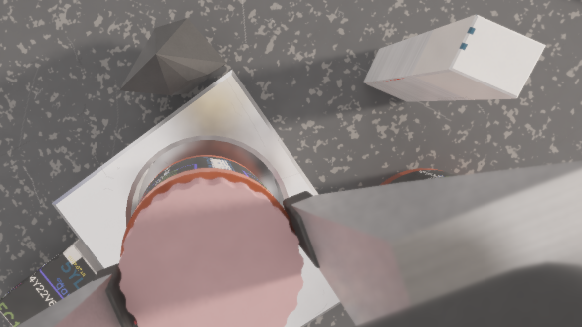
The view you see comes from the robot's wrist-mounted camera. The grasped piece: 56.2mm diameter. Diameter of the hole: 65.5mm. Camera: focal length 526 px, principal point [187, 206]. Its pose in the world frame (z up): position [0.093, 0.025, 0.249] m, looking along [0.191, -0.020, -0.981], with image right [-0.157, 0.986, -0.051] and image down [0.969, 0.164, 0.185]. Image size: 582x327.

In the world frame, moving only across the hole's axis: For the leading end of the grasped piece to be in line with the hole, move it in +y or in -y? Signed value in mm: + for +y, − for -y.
1
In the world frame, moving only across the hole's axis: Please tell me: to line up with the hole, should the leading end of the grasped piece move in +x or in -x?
-x
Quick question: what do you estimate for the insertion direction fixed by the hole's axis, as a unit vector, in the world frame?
[0.00, 0.00, -1.00]
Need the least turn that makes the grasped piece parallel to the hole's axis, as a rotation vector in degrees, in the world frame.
[2, 0, 0]
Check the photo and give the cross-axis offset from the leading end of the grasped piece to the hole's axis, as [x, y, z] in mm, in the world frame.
[-1.0, 0.8, 0.0]
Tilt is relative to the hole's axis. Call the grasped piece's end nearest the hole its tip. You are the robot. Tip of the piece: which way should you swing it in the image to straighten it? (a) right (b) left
a
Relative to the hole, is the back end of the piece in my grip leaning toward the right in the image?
Yes
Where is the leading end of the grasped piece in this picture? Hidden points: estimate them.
[205, 221]
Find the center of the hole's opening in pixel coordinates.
[207, 218]
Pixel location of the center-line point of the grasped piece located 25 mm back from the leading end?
[207, 236]
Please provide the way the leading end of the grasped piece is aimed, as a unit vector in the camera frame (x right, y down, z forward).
[0.01, -0.19, 0.98]
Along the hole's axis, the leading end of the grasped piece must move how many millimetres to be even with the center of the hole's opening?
Can't tell exactly when looking along the axis: probably 0 to 10 mm. A look from the side would help.
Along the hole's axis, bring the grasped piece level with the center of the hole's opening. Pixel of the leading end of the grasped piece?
[205, 220]
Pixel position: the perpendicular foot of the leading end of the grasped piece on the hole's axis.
[207, 219]
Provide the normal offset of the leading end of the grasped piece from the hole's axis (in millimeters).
1
